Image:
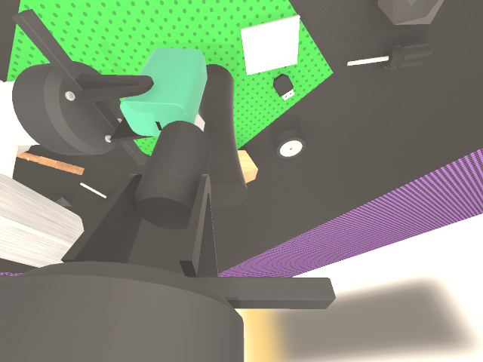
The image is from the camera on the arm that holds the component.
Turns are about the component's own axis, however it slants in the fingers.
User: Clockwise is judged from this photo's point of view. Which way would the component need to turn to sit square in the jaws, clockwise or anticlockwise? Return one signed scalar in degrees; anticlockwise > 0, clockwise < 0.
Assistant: -29
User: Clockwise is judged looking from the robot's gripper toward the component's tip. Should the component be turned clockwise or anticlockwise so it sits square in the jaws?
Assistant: clockwise
